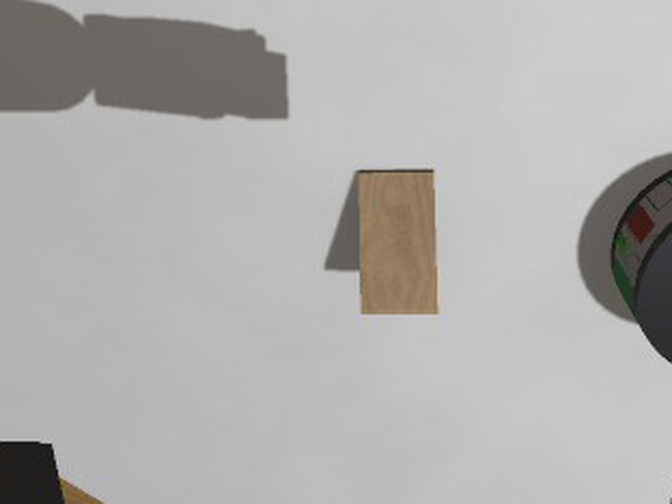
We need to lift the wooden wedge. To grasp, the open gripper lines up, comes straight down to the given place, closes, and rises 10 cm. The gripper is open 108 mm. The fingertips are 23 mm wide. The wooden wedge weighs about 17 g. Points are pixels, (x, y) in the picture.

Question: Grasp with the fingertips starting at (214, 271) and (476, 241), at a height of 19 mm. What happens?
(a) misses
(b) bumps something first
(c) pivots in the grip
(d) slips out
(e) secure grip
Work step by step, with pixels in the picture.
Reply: Way in: clear.
The fingers overlap it by 9 mm from their tips.
Width at the pads: 31 mm
Once gripped, the pads press on it head-on.
Weight: about 17 g
Center of mass: (397, 249), 2 mm horizontally from the middle of where it's gripped
The pads can hold that.
Answer: e
